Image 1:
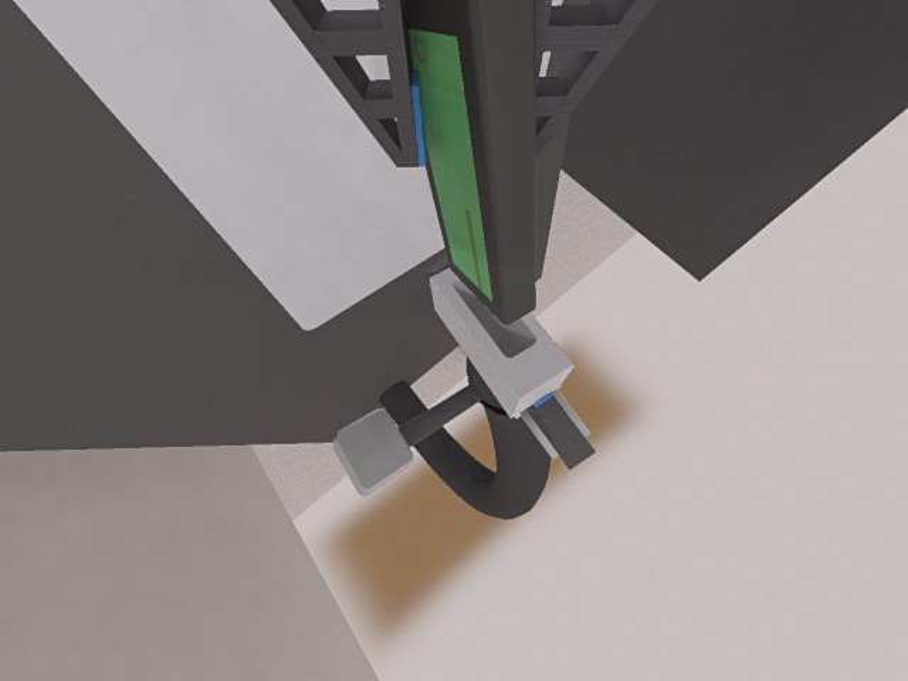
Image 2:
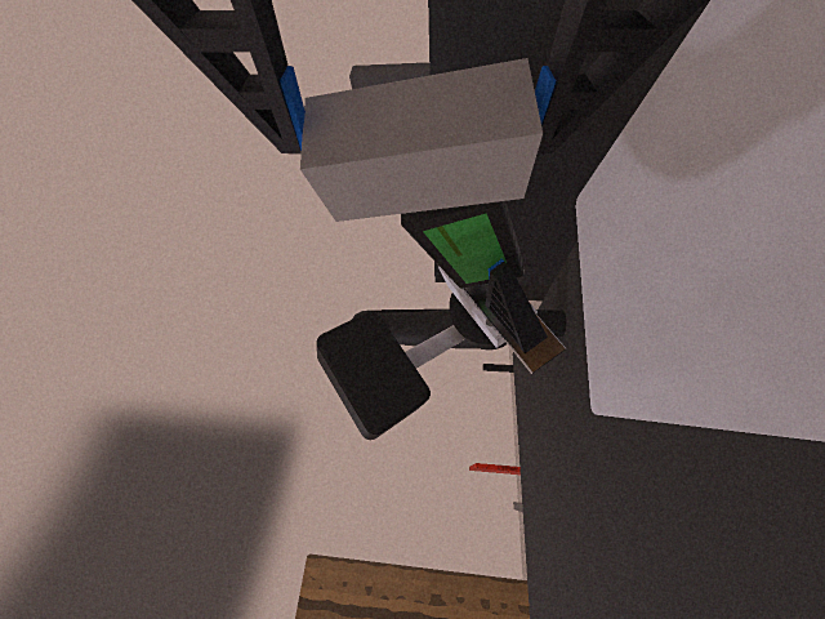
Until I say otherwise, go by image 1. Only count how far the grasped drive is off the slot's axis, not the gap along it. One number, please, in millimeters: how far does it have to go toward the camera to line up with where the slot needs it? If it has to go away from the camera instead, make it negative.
+2.1 mm

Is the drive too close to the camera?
No.

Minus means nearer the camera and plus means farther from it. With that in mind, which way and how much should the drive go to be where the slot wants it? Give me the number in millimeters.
-2.1 mm

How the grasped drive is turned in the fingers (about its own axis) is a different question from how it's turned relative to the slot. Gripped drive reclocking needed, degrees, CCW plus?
-30°

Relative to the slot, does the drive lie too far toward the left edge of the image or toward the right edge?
It lies too far toward the left edge.

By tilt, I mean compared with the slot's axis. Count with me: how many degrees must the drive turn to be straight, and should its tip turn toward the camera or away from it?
12 degrees, away from the camera.

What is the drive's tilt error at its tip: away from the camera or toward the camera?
The tip is off by 12° toward the camera.

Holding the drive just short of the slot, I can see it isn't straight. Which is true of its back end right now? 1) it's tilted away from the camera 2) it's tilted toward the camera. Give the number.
1

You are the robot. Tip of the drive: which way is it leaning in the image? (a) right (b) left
a
